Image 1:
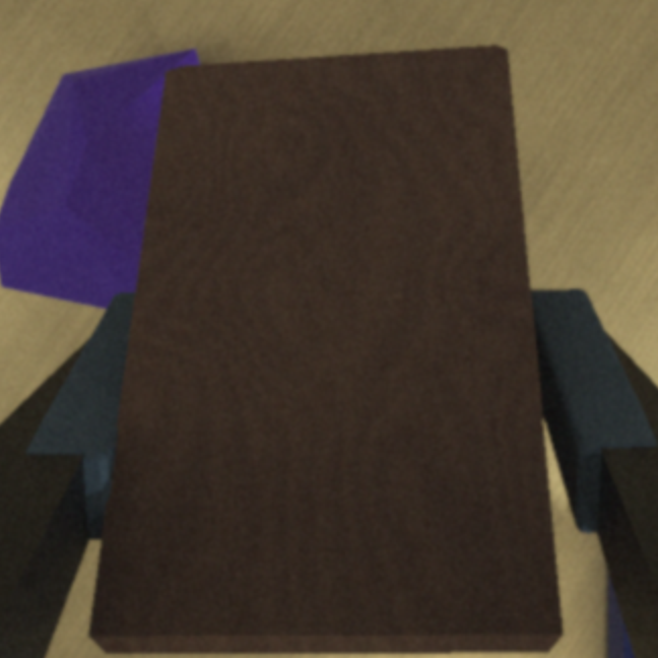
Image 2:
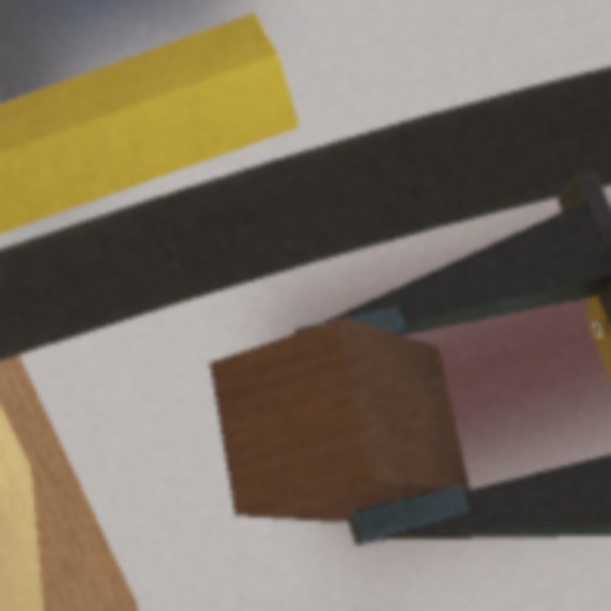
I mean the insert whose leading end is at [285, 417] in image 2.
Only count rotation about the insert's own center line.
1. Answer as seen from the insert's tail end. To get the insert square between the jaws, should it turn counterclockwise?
No
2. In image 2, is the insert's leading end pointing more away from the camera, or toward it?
Toward
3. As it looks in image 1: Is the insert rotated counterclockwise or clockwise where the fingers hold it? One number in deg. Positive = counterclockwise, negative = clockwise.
7.5
